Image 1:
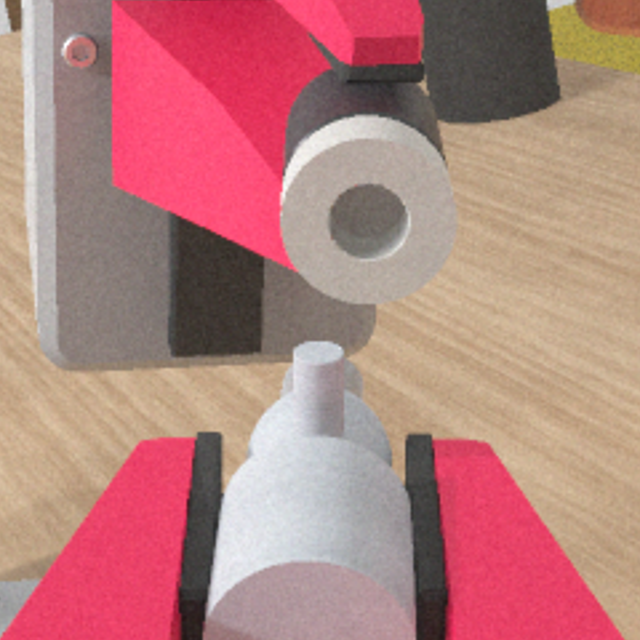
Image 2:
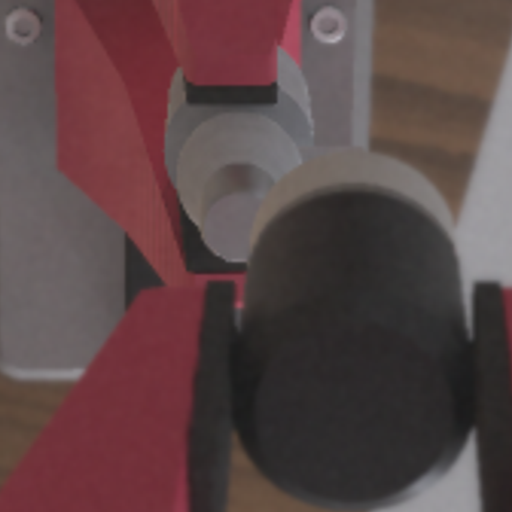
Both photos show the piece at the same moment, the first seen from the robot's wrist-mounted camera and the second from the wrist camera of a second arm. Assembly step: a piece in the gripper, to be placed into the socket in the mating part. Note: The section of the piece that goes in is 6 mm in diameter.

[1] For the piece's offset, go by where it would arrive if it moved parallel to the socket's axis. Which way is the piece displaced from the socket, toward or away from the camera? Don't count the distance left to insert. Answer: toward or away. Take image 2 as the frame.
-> away
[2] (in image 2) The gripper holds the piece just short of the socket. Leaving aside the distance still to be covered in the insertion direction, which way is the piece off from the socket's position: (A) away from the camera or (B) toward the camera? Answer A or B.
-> A
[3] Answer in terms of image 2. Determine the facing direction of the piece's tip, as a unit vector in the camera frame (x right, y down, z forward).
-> [0.06, 0.26, -0.96]
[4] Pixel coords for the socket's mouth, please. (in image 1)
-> (368,222)
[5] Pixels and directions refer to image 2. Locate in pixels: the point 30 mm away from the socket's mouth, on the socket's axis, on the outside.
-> (353,106)
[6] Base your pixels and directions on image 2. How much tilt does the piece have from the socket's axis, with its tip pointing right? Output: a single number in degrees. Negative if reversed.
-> 3
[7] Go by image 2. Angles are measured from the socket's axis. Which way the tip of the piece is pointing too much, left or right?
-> It points too much to the right.
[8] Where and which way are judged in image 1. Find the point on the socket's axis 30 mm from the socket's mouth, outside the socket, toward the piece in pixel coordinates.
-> (381,389)
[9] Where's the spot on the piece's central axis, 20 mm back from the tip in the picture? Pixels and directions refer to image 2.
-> (239,142)
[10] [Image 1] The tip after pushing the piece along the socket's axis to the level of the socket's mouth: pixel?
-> (323,318)
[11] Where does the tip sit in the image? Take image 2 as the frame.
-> (240,227)
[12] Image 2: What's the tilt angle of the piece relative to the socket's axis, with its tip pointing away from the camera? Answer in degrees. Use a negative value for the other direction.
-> -2
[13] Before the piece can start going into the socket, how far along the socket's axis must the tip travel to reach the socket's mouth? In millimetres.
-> 12.0 mm
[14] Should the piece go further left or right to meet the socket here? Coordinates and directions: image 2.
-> right
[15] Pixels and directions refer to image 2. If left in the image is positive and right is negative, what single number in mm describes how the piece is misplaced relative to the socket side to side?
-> +7.9 mm
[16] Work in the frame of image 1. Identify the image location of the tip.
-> (323,383)
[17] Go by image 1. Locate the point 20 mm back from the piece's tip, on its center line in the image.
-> (315,537)
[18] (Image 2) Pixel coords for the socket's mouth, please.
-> (353,248)
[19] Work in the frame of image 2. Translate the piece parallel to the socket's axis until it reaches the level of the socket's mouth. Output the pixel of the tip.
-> (231,294)
